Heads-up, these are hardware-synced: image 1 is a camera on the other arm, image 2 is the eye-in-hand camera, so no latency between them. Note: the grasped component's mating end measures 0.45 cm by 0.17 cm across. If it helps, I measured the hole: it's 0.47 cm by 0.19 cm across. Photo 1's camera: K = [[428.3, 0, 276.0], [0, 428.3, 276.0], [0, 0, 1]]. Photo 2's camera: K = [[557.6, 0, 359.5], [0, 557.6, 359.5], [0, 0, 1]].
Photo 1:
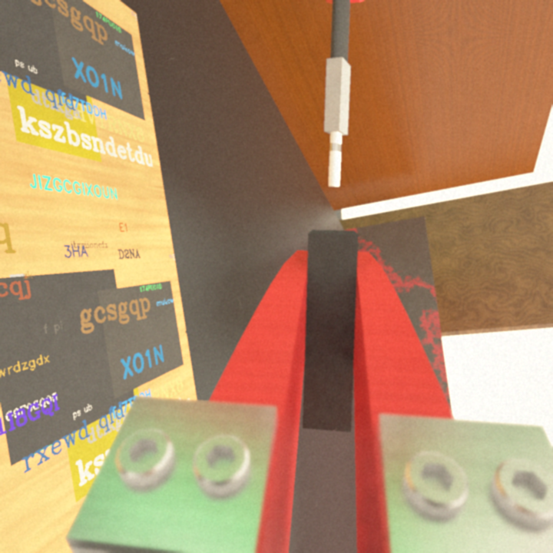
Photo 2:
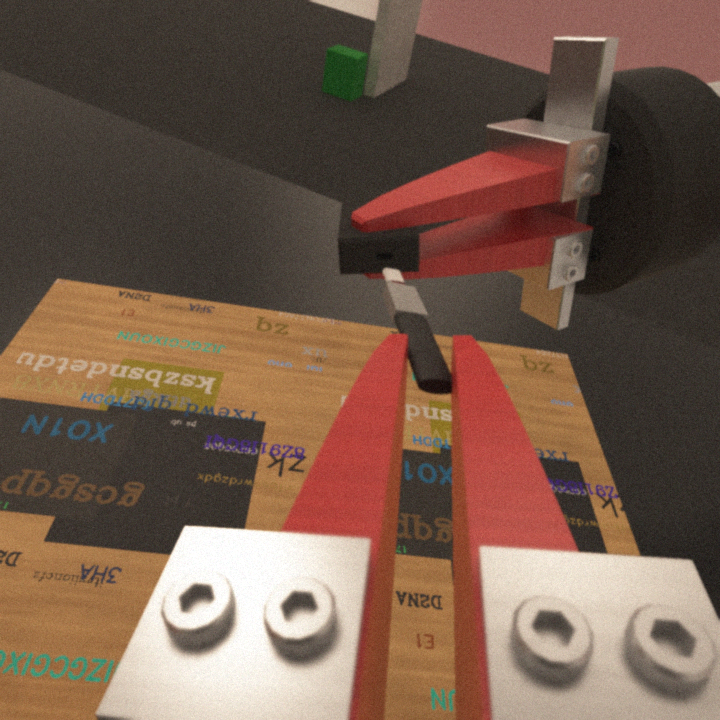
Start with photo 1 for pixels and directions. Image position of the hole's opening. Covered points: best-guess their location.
(332, 231)
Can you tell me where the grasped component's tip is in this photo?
(334, 186)
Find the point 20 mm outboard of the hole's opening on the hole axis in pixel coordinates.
(335, 143)
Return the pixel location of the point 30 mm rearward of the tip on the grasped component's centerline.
(339, 42)
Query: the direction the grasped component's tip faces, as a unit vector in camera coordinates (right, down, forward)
[-0.02, 0.98, 0.19]
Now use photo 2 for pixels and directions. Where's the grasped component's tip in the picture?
(391, 271)
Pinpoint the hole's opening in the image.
(384, 256)
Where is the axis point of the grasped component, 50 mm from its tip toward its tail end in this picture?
(435, 380)
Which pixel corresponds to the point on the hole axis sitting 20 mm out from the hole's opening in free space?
(386, 288)
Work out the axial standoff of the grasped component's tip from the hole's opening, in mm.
10.2 mm
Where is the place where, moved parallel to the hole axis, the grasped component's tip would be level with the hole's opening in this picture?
(389, 256)
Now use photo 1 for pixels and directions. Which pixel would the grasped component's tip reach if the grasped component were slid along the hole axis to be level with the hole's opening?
(332, 231)
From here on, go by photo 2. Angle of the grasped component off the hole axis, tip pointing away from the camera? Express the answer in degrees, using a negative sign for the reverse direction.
0
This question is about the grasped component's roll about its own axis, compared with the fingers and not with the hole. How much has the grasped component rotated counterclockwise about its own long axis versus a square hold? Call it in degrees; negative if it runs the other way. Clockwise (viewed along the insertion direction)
-15
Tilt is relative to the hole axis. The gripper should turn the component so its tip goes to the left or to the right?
So the tip goes to the right.
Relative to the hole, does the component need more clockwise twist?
No.
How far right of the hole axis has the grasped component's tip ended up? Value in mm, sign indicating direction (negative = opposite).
1.6
